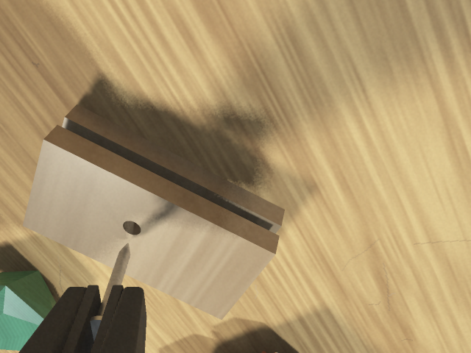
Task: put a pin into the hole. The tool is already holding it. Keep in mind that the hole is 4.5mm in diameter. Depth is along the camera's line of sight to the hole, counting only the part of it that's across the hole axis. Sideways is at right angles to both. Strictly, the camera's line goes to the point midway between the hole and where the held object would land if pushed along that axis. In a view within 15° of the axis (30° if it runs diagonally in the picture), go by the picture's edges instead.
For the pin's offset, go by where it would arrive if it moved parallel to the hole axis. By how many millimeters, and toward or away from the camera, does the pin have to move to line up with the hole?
4 mm toward the camera.
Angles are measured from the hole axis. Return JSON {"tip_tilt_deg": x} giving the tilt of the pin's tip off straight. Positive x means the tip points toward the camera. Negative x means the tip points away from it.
{"tip_tilt_deg": -14}
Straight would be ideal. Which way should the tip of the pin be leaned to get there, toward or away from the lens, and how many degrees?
Toward the lens, 14°
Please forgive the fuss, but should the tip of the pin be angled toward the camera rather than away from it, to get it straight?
Yes
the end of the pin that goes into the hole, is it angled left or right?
left
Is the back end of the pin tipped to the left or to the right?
right
